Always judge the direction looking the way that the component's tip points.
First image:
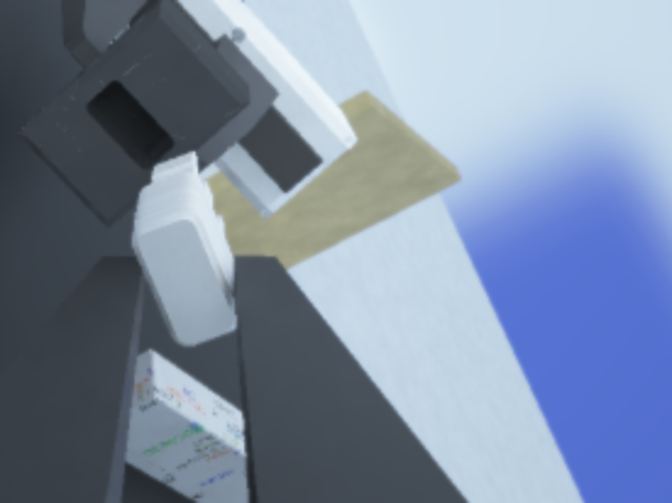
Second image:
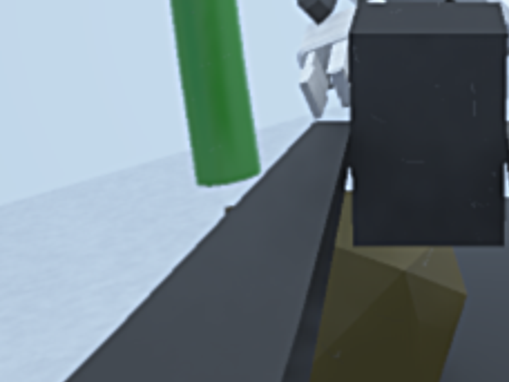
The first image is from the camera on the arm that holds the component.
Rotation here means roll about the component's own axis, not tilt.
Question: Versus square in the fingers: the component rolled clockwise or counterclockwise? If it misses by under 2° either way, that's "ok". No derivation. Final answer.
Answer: Counterclockwise

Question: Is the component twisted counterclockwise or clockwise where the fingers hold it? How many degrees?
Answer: 21° counterclockwise
